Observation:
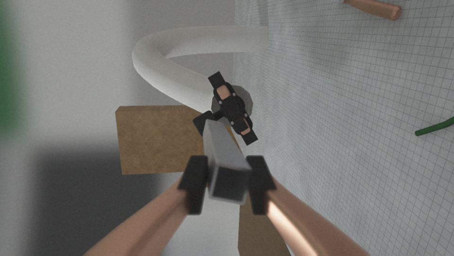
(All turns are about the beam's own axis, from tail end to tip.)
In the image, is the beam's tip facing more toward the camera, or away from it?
Away

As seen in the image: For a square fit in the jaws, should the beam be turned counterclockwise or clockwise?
Counterclockwise

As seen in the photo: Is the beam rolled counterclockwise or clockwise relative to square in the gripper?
Clockwise
